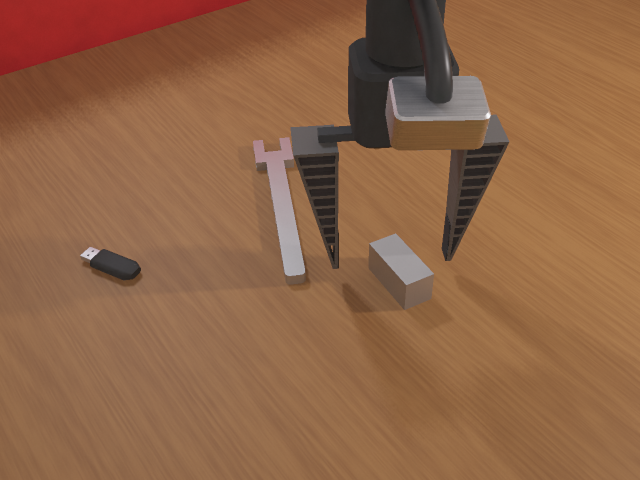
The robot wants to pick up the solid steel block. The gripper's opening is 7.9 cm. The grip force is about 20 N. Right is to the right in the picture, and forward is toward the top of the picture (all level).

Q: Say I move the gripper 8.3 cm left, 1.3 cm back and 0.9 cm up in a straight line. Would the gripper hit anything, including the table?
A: Yes.
